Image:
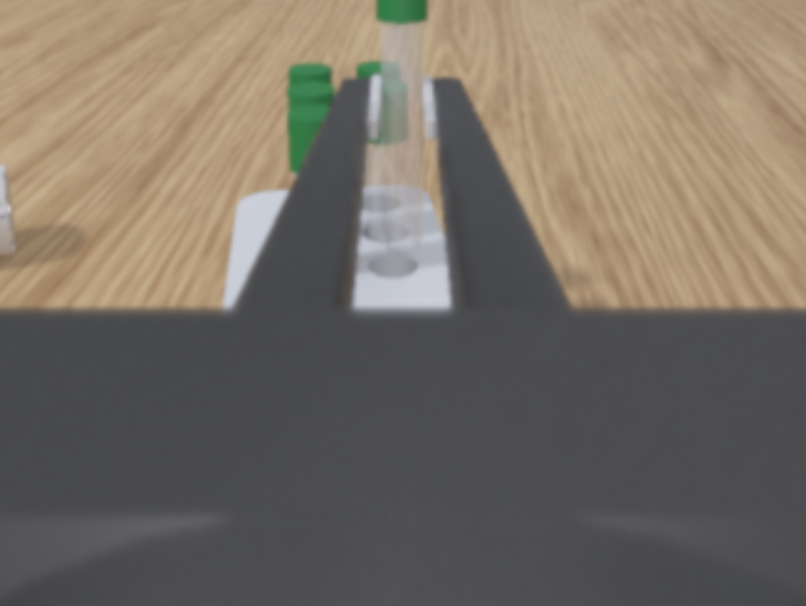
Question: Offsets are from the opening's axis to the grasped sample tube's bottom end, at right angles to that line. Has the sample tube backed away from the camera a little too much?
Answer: Yes

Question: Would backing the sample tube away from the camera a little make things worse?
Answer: Yes

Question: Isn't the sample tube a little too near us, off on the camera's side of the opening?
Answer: No

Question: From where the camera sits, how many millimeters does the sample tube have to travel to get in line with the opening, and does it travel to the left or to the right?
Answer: 1.9 mm, to the left

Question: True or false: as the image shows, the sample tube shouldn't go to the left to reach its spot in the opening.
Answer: False
